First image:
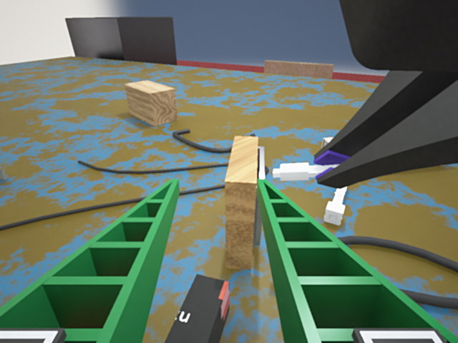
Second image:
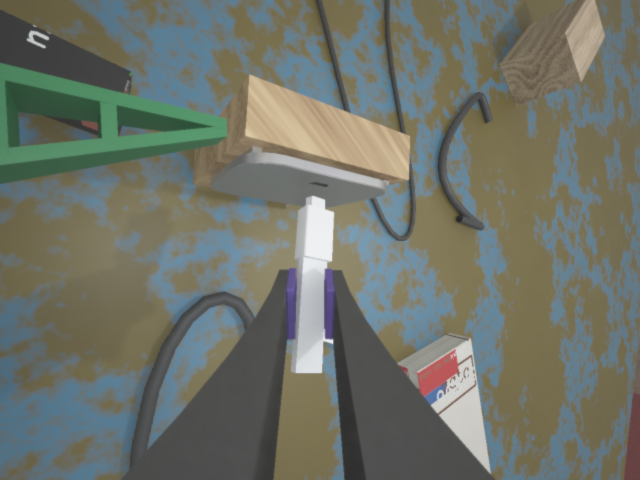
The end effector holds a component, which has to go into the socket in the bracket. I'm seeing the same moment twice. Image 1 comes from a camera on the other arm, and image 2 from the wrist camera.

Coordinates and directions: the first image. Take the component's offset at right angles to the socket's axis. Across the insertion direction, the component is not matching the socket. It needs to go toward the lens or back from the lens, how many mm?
Back from the lens, 4 mm.
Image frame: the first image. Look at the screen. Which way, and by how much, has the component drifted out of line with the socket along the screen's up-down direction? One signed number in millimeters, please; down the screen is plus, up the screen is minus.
-1 mm
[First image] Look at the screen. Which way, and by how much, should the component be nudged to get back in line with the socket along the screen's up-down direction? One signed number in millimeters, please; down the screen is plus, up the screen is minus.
+1 mm
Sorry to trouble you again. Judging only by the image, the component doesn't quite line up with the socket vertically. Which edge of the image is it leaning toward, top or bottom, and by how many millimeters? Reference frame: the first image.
Top, 1 mm
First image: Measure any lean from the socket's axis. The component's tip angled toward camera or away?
away
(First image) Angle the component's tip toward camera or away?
toward
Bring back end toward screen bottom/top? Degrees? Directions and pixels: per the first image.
Toward screen bottom, 5°
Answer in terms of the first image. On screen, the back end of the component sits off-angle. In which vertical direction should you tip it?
Down
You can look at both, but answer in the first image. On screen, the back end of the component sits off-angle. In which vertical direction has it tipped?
Up
